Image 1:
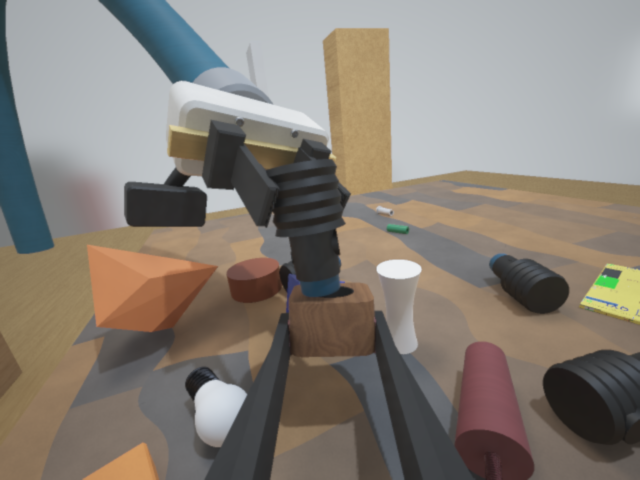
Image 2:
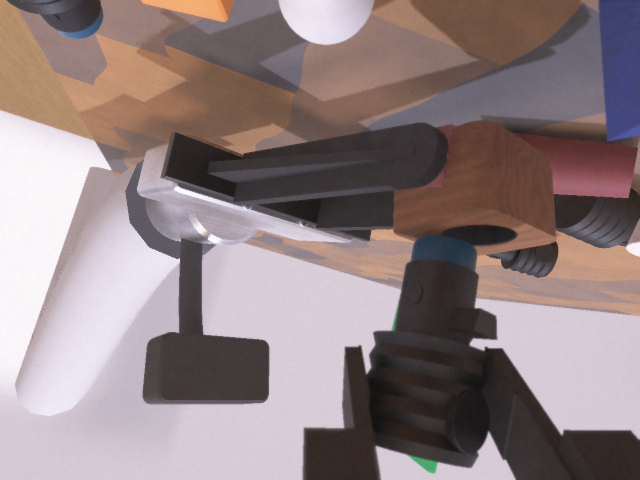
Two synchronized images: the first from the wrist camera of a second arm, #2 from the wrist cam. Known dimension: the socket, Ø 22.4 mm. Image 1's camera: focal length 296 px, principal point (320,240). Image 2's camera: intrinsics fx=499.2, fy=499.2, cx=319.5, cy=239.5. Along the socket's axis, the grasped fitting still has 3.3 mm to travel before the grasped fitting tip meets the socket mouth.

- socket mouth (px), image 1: (331,291)
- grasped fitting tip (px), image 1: (321,289)
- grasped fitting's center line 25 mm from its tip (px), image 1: (312,240)
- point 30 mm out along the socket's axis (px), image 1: (330,234)
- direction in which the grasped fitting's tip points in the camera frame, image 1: [0.17, 0.97, 0.18]
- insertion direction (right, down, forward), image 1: [0.03, 0.99, 0.10]
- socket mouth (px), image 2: (477,236)
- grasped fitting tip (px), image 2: (445,246)
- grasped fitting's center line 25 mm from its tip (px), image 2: (433,325)
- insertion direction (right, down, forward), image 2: [0.07, -0.96, 0.27]
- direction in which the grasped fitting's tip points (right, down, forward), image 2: [0.22, -0.93, 0.29]
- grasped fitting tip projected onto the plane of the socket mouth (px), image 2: (445,236)
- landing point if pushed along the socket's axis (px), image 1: (321,296)
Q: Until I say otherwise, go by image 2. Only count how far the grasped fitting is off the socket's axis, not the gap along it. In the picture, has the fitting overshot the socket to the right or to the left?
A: It has overshot to the left.
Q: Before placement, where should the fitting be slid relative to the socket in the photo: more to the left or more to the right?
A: It should be slid more to the right.
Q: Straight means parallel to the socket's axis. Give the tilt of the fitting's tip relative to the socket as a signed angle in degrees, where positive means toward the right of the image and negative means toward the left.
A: +7.9°
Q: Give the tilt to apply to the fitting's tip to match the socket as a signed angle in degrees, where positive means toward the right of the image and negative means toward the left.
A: -7.9°
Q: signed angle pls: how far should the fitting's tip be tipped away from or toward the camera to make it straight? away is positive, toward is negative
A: -3.5°
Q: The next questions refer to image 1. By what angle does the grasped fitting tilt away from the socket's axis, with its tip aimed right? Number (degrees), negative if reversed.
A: +7.5
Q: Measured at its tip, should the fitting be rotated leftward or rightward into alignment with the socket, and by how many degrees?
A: Leftward, 7.5°
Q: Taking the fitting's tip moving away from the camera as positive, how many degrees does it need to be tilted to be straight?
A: -4.3°
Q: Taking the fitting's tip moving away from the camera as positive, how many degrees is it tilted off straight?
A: 4.3°
